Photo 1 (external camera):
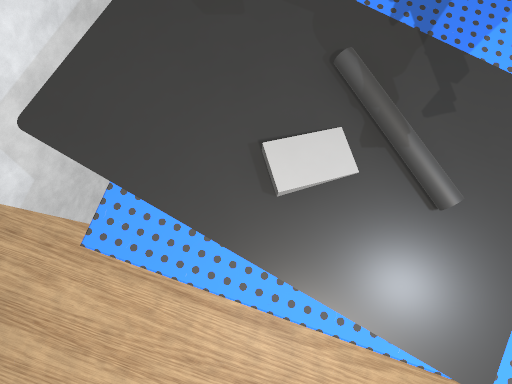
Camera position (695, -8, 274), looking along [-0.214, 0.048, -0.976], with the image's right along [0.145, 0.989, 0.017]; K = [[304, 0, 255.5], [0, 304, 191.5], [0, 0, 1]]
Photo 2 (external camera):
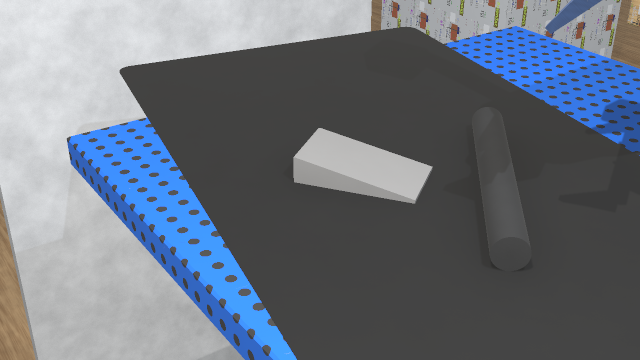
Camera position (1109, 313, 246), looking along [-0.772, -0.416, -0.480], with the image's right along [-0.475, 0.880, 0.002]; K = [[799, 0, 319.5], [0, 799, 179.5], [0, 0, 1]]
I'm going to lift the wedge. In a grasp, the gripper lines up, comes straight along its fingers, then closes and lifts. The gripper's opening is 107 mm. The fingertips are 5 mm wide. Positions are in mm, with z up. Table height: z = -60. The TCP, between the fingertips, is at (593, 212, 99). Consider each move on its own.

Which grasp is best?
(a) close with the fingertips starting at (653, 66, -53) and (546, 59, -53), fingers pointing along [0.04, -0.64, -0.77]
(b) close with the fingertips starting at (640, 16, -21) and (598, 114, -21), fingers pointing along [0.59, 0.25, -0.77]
(a)

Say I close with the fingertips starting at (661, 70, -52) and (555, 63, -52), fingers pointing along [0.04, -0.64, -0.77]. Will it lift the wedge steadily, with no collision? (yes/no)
yes

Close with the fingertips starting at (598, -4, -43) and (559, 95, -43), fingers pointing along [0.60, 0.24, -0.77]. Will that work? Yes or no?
No

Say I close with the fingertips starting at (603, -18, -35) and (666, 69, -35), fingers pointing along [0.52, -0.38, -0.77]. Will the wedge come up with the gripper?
No
